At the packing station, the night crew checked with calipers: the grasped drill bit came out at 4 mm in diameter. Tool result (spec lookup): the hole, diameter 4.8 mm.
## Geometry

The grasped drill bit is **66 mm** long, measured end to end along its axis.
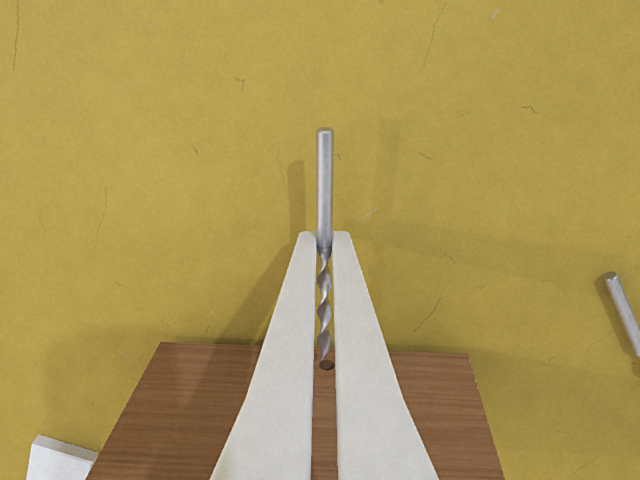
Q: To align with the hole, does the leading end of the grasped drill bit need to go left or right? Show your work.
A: Leading end at [323, 355], hole at [327, 364]
Gap along the axis ≈ 5.6 mm
Pushed straight in, it lands at [323, 370]
Its miss has a component of 3.5 px left
Scale that way ≈ 3.4 px/mm
Offset = 3.5 / 3.4 = 1.0 mm
So: Right

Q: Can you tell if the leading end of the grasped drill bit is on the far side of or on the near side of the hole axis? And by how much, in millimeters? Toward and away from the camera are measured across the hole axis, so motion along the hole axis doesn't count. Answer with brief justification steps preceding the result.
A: Leading end at [323, 355], hole at [327, 364]
Gap along the axis ≈ 5.6 mm
Pushed straight in, it lands at [323, 370]
Its miss has a component of 5.8 px to the near side
Scale that way ≈ 2.31 px/mm
Offset = 5.8 / 2.31 = 2.5 mm
So: 2.5 mm to the near side

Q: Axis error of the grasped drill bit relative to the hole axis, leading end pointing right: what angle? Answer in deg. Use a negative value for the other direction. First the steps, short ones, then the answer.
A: Leading end at [323, 355]
50 mm back along its center line: [324, 195]
If it were straight, that would be at [323, 192]
The difference has a component of 0.9 px right
At about 4.17 px/mm, that's 0.9 / 4.17 = 0.2 mm
Its back end leans asin(0.2 / 50) = 0° that way
So: 0

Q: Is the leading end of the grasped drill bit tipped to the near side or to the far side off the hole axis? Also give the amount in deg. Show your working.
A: Leading end at [323, 355]
50 mm back along its center line: [324, 195]
If it were straight, that would be at [323, 192]
The difference has a component of 2.3 px to the near side
At about 1.56 px/mm, that's 2.3 / 1.56 = 1.5 mm
Its back end leans asin(1.5 / 50) = 2° that way, so its leading end points to the far side
So: 2° to the far side
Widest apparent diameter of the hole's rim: 16 px
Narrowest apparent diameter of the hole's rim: 11 px
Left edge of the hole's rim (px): [318, 364]
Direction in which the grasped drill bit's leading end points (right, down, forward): [-0.01, 0.87, 0.49]
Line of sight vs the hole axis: 49°
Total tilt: 2°
